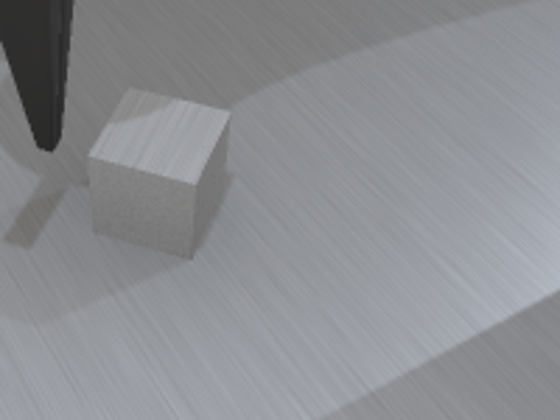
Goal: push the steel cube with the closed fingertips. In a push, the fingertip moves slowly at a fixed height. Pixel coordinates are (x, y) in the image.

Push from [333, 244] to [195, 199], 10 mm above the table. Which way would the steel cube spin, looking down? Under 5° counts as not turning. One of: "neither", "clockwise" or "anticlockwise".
neither
